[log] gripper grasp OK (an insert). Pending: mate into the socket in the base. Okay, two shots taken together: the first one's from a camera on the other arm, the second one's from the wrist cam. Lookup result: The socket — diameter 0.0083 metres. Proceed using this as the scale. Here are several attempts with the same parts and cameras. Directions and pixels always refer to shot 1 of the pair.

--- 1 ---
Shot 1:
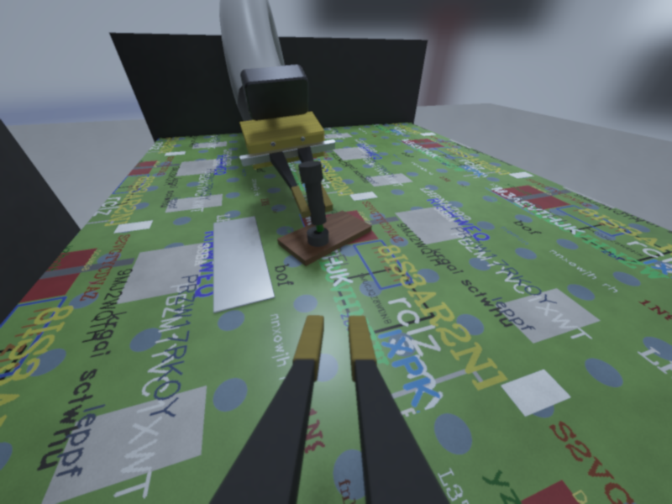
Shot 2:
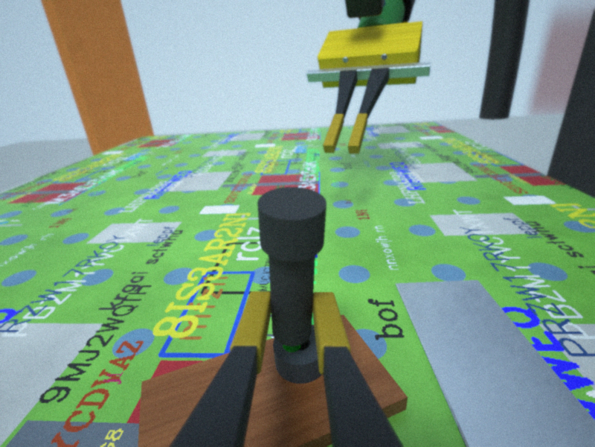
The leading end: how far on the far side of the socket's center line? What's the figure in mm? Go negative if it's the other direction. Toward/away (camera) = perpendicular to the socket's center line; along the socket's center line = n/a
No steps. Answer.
2.5

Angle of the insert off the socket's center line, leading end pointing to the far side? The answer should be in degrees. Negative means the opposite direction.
-5

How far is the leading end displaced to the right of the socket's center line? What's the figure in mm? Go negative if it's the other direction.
2.7

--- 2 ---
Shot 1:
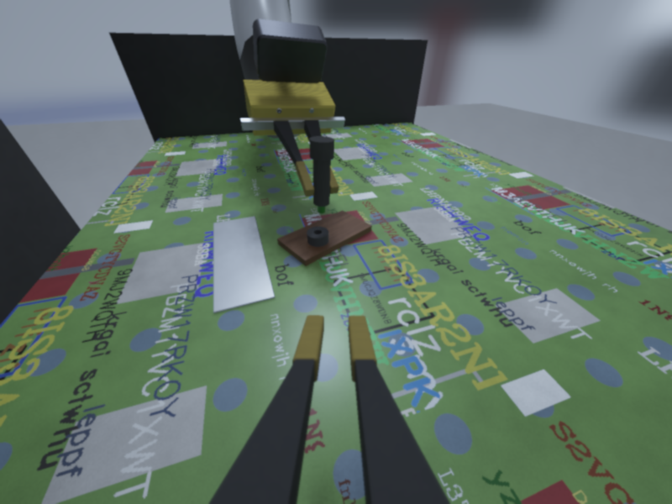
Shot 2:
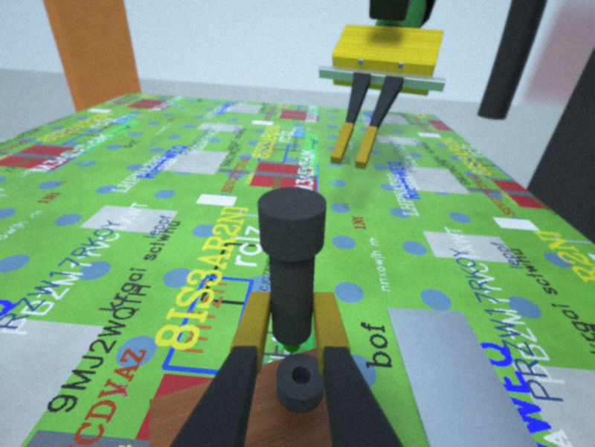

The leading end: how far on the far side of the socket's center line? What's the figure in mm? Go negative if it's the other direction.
2.2

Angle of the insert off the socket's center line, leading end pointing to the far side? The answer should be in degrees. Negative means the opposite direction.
-1

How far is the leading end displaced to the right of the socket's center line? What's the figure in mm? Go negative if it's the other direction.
4.6
